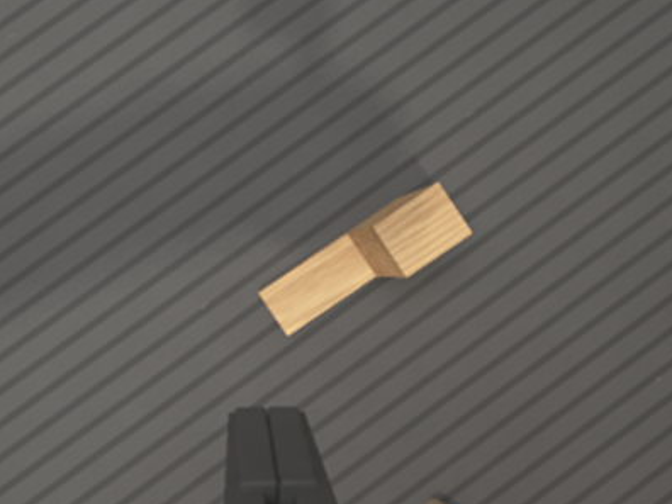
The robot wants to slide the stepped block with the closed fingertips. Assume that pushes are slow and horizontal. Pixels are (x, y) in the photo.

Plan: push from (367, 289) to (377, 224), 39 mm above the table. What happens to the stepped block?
It slides, and turns clockwise by about 10° (seen from above).
